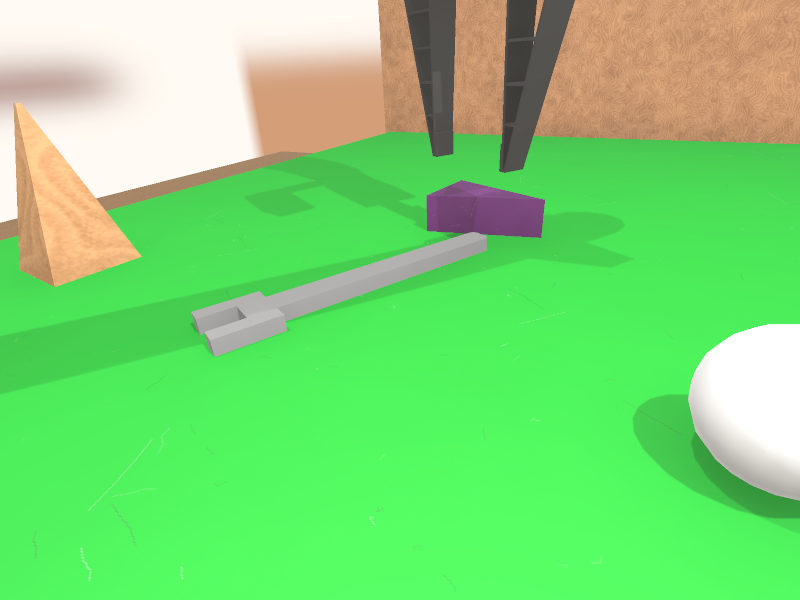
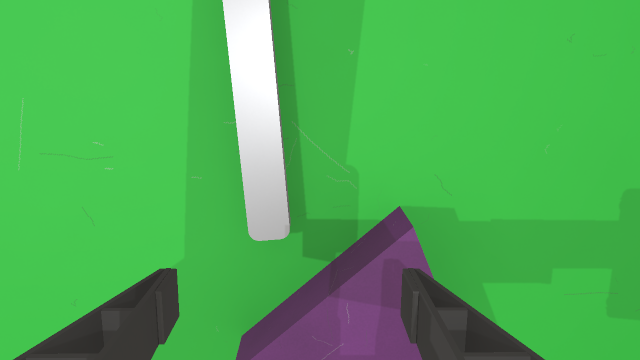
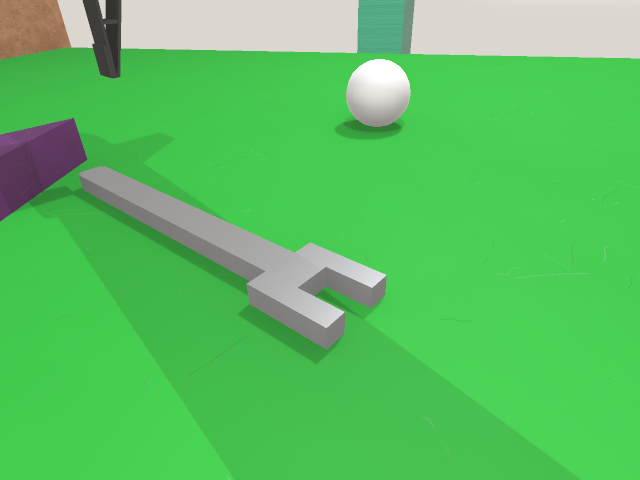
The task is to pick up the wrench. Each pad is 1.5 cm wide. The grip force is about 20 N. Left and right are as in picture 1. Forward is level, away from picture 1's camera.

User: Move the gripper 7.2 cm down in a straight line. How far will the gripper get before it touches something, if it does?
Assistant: About 3.0 cm
